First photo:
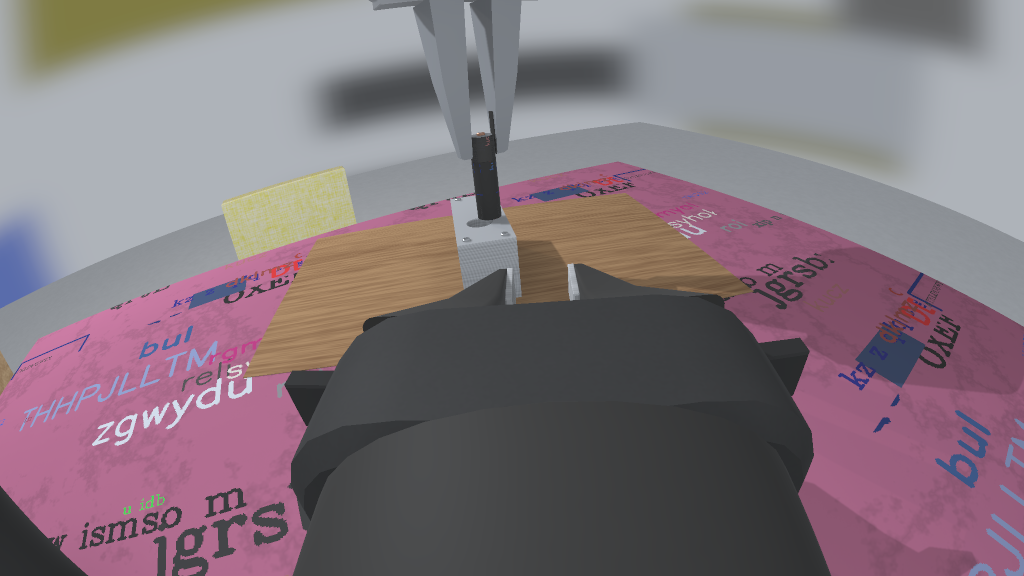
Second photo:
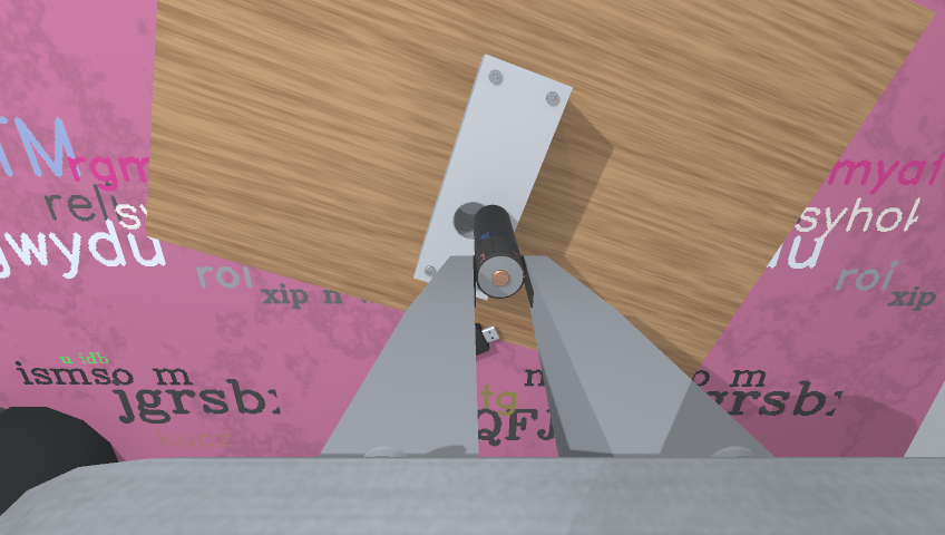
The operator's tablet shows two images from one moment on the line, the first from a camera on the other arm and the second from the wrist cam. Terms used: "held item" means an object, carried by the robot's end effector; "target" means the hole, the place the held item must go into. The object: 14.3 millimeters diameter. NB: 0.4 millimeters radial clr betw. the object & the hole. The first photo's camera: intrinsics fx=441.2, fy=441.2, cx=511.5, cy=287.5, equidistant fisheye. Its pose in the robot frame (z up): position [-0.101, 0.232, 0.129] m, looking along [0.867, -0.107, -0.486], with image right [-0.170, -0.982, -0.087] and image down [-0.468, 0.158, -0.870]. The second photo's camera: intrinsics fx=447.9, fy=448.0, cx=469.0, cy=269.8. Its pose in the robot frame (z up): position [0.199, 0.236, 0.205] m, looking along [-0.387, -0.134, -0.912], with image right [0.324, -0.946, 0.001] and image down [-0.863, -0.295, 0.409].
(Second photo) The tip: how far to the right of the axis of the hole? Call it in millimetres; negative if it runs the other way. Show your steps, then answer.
Tip at (491, 222), hole at (473, 221)
Gap along the axis ≈ 1.8 mm
Pushed straight in, it lands at (491, 220)
Its miss has a component of 18.5 px to the right
Scale that way ≈ 2.56 px/mm
Offset = 18.5 / 2.56 = 7.2 mm
So: +7.2
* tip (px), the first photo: (489, 216)
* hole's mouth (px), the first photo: (479, 222)
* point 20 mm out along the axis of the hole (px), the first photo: (475, 190)
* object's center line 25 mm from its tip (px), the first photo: (485, 176)
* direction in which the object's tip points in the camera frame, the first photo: [0.08, 0.87, 0.49]
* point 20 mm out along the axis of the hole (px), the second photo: (473, 239)
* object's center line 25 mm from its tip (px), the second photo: (495, 245)
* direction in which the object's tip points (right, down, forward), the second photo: [0.00, -0.41, 0.91]
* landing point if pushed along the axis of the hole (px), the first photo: (490, 219)
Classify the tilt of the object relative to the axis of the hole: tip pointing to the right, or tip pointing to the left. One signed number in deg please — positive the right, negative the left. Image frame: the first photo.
0
